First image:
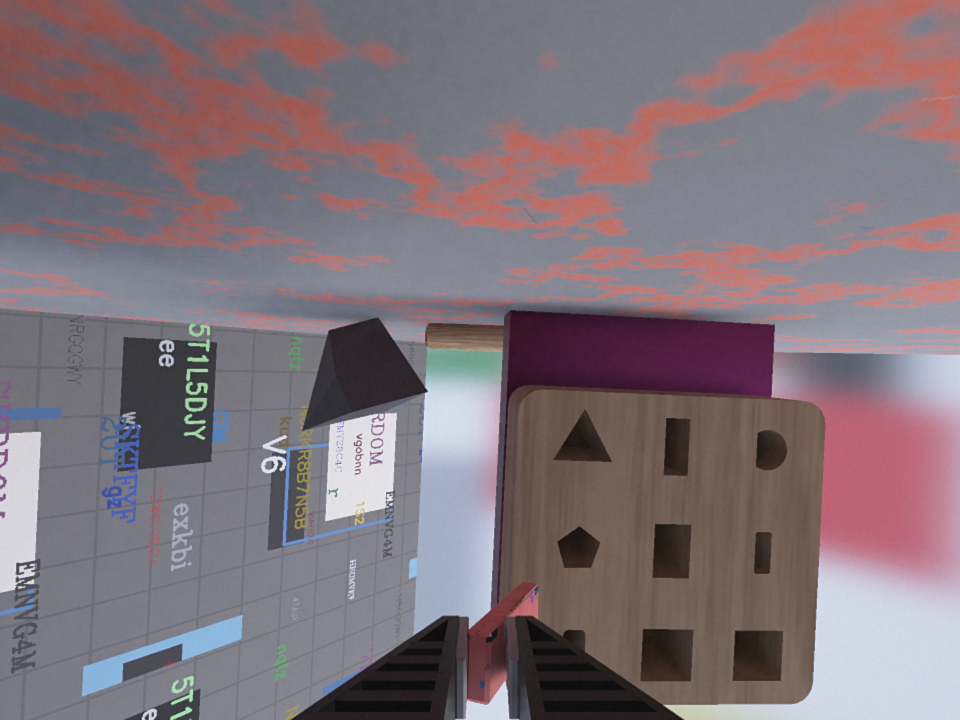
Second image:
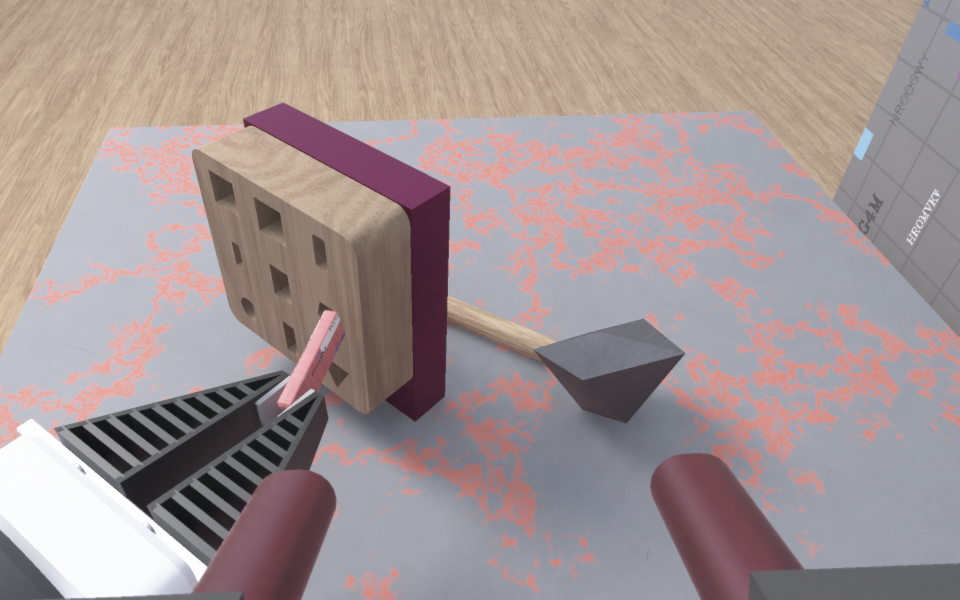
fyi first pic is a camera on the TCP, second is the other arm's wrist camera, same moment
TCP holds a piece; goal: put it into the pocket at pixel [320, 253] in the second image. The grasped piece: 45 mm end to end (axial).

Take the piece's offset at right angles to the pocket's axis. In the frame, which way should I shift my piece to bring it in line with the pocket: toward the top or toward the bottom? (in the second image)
top
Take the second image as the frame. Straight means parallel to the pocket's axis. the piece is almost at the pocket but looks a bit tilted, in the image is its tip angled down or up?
its tip is angled up.
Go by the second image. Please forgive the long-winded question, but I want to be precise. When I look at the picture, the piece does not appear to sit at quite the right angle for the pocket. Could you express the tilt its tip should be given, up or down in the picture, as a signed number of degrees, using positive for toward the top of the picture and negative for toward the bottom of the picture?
-24°
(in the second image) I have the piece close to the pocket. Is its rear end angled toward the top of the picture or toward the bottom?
Bottom
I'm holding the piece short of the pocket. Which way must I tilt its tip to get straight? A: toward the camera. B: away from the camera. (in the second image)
A
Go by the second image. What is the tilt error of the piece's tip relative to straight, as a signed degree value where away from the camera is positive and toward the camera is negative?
+10°
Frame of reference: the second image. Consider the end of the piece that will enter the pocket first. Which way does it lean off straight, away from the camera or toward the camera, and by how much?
Away from the camera, 10°
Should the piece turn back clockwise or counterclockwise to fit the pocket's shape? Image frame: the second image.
clockwise
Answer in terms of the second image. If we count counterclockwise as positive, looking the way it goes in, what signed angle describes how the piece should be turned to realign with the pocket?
-3°
